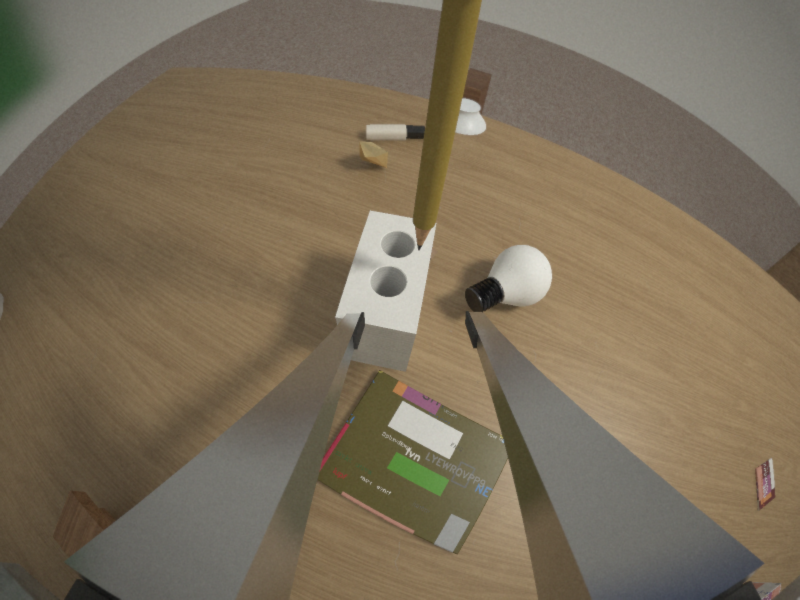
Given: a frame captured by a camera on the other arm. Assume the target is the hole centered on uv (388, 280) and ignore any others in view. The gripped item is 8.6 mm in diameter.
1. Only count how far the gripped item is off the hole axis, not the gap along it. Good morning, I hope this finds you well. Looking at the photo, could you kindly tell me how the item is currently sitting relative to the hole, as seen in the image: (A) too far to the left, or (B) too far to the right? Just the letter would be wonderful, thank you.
B
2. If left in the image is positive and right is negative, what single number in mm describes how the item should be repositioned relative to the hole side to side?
+11.3 mm
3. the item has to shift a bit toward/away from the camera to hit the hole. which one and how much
toward, 4.9 mm
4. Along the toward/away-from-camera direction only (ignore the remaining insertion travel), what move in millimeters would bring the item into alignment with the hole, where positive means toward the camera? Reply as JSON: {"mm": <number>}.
{"mm": 4.9}
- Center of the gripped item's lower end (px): (418, 249)
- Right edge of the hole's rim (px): (406, 283)
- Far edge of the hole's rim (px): (390, 266)
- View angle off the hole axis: 32°
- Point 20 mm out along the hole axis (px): (390, 254)
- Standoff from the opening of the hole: 19.2 mm
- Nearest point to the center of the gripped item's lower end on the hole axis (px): (390, 255)
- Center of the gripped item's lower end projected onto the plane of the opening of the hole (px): (414, 274)
